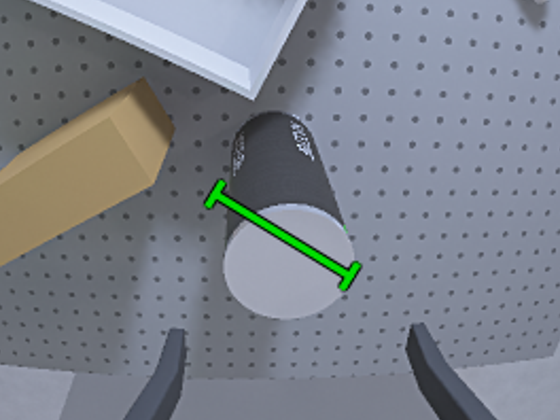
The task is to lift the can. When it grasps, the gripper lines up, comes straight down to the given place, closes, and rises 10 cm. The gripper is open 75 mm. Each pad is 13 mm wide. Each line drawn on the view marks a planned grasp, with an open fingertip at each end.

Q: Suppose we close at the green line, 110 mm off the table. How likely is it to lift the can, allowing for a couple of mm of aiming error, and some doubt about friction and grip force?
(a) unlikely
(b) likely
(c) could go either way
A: b
